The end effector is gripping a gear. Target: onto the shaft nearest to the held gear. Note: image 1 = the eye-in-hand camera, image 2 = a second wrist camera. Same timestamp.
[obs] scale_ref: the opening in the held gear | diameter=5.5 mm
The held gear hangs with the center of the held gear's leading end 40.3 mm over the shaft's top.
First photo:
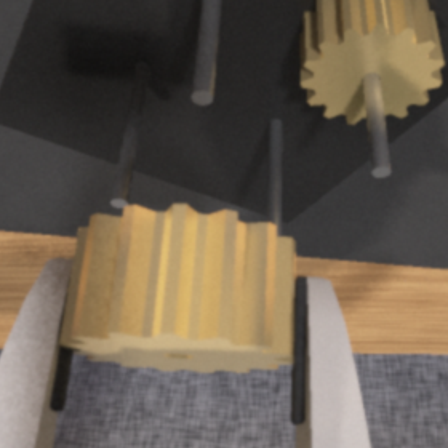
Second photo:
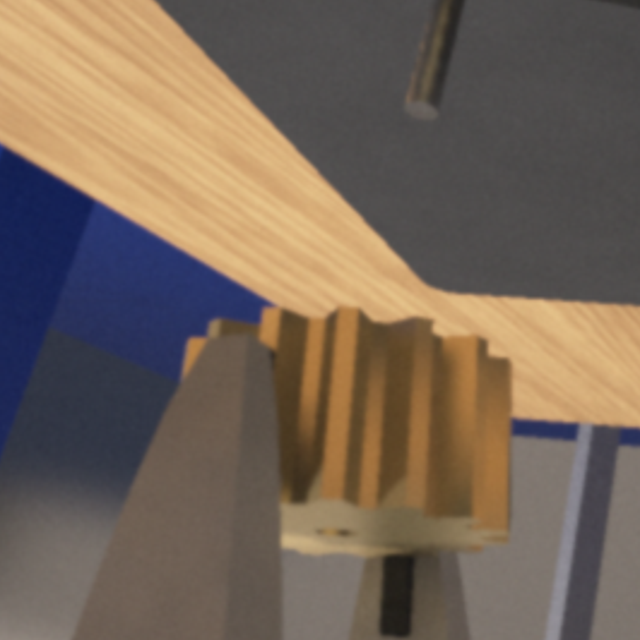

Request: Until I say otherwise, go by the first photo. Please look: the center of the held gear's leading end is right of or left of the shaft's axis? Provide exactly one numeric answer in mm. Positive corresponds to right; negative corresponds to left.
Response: 0.3
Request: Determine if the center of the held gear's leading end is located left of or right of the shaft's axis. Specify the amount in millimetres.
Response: 0.3 mm right
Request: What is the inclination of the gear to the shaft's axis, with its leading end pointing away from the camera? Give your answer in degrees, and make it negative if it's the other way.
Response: -10.3
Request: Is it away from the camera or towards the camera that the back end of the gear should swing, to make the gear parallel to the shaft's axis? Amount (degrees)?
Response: 10.3° towards
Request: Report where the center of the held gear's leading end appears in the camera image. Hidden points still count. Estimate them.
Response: (188, 245)
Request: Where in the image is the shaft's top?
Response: (202, 98)
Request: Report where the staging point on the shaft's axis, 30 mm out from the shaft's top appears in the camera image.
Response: (191, 204)
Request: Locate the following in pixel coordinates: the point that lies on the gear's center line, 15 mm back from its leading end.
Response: (181, 320)
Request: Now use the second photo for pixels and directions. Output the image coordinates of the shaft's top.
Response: (421, 110)
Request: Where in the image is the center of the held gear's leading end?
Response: (351, 367)
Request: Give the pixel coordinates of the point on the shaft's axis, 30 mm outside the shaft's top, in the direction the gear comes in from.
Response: (374, 297)
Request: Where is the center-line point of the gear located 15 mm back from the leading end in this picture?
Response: (342, 479)
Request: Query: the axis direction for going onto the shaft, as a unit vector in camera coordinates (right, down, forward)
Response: [0.21, -0.92, 0.34]
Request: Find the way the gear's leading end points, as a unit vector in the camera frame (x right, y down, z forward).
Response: [0.04, -0.91, 0.41]
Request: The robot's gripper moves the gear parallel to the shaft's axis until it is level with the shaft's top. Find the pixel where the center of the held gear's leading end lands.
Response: (416, 109)
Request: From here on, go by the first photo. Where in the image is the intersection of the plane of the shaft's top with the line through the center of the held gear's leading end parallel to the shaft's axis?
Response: (203, 96)
